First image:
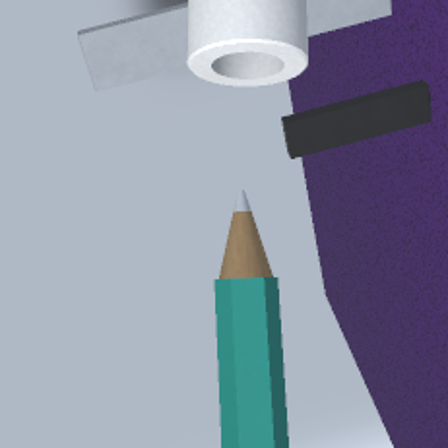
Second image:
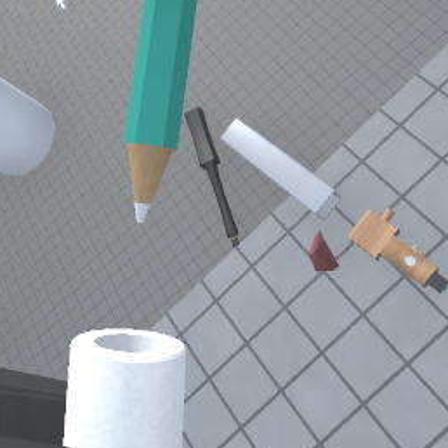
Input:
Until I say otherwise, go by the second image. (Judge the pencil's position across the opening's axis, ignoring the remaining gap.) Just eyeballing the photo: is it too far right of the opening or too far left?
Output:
It's too far right.
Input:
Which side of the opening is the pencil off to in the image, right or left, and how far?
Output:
Right, 1 mm
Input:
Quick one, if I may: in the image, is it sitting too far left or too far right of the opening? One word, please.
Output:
right
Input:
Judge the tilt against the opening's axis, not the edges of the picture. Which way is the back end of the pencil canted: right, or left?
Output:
It's canted right.
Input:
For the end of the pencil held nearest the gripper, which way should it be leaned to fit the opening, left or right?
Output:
left
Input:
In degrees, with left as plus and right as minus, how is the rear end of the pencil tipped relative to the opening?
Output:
-5°
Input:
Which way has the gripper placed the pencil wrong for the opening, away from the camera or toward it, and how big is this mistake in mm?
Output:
Toward the camera, 2 mm.
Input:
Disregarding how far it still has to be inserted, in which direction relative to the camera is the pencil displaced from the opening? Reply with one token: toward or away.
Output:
toward
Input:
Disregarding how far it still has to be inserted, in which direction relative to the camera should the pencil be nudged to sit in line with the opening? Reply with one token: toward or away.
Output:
away
